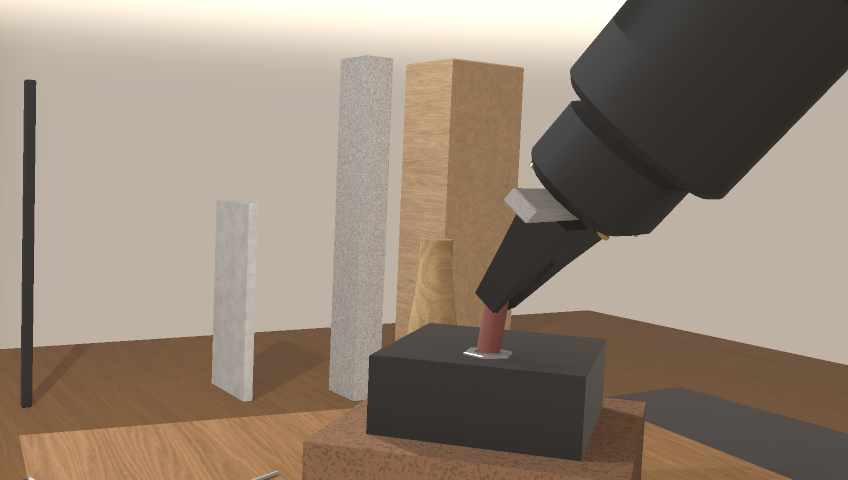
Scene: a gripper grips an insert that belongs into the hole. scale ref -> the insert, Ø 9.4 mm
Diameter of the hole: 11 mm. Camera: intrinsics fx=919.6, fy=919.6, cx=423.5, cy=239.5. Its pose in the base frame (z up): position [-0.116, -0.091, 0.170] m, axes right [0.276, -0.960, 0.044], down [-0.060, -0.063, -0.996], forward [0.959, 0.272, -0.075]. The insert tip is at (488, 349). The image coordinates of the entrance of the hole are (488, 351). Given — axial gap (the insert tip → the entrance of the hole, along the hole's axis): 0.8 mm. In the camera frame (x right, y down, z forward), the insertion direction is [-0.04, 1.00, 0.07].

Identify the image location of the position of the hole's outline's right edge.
(501, 352)
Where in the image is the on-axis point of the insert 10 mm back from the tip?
(492, 325)
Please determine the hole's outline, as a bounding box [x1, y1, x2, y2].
[474, 349, 501, 354]
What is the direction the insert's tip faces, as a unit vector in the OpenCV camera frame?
[-0.16, 0.98, 0.14]
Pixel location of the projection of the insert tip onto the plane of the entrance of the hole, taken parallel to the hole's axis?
(488, 351)
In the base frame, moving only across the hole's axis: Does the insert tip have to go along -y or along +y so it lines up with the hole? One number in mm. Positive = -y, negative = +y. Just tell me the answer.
0
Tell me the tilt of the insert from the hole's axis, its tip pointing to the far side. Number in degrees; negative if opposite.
4
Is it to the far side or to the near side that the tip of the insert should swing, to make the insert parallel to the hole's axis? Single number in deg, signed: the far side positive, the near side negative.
-4
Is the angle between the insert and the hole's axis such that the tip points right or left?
Left
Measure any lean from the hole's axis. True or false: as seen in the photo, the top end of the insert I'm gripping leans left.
False
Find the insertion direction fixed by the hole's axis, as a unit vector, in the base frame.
[0.00, 0.00, -1.00]
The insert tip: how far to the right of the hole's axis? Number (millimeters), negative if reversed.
0
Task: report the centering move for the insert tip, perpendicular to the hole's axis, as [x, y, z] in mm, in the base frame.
[0.0, 0.1, 0.0]
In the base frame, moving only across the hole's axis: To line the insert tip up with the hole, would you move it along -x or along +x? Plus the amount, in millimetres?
0 mm
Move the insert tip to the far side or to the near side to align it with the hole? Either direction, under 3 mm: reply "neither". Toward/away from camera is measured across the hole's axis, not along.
neither
